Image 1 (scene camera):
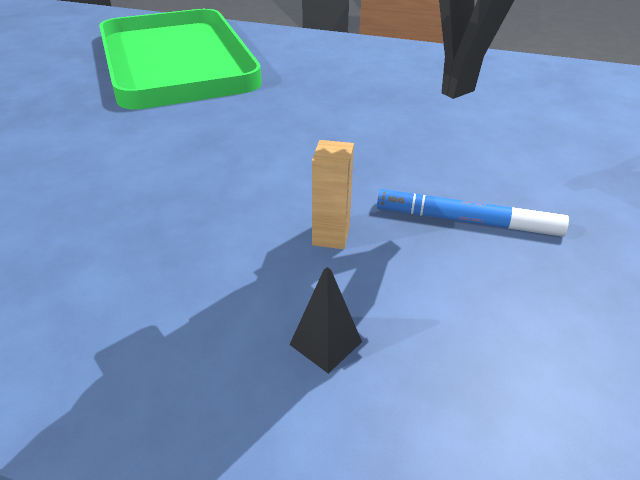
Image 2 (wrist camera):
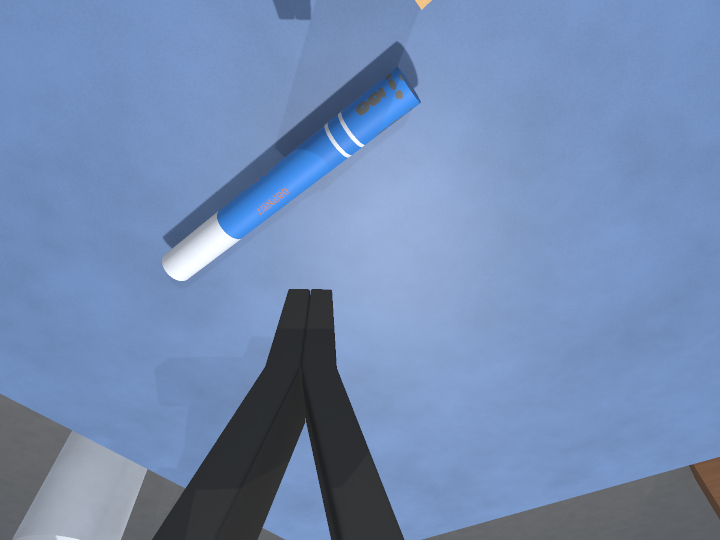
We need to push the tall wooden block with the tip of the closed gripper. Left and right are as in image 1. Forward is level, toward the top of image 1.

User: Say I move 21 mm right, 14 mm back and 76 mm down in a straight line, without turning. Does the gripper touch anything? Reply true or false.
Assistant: false
